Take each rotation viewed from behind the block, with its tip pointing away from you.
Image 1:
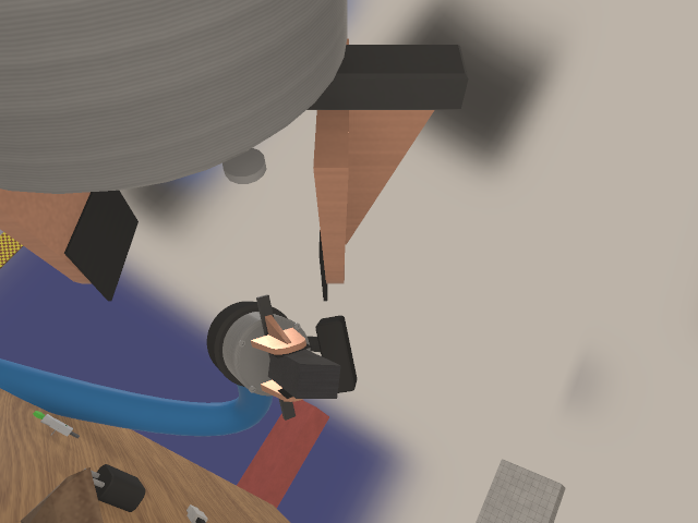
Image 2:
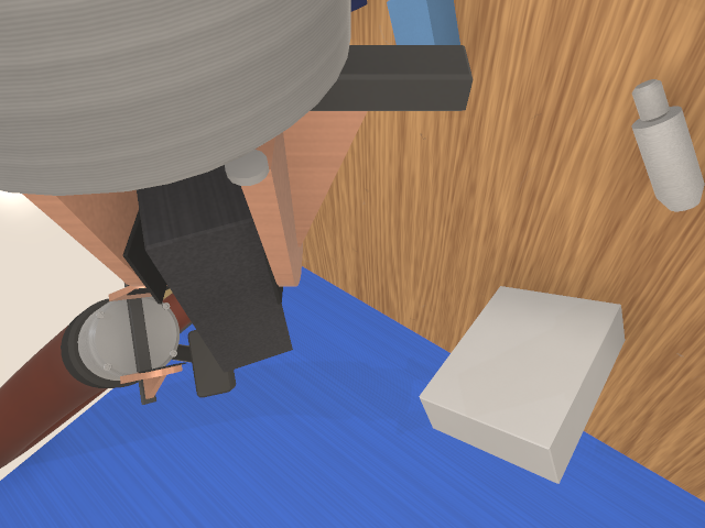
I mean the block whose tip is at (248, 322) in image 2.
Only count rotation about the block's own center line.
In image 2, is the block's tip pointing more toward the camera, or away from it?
Away

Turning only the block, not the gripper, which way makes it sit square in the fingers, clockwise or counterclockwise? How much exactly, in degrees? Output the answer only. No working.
Clockwise, 20°

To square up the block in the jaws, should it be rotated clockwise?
Yes
